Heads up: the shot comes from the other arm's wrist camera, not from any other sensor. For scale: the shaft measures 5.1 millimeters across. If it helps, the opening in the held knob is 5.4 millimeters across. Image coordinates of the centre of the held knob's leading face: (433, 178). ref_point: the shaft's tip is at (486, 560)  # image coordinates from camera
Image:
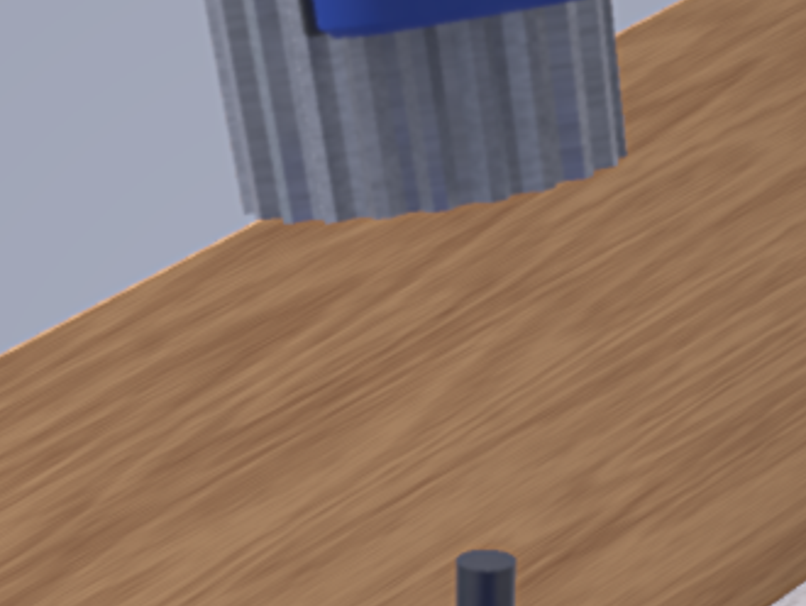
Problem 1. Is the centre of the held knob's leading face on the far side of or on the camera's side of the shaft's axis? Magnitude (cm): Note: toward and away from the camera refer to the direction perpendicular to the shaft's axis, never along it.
0.4 cm to the far side
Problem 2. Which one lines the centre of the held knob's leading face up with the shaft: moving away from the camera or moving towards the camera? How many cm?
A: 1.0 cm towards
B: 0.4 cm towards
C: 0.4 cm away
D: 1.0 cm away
B
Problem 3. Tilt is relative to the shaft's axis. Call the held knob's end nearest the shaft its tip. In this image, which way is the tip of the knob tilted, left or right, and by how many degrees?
Right, 8.4 degrees
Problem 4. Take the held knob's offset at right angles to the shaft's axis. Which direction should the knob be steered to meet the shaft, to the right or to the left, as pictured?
It should be steered to the right.
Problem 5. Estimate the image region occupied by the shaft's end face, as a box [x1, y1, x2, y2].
[456, 549, 516, 571]
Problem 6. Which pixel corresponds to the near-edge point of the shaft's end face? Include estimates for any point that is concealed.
(486, 571)
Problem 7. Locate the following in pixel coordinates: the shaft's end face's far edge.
(485, 549)
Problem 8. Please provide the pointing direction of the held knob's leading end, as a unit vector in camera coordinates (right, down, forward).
[0.14, 0.92, 0.37]
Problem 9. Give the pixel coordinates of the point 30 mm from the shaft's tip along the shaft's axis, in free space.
(491, 199)
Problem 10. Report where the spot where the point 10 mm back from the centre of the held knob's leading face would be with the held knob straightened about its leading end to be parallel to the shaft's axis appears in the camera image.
(433, 46)
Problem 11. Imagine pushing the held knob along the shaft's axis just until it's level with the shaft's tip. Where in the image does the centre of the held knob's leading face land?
(433, 542)
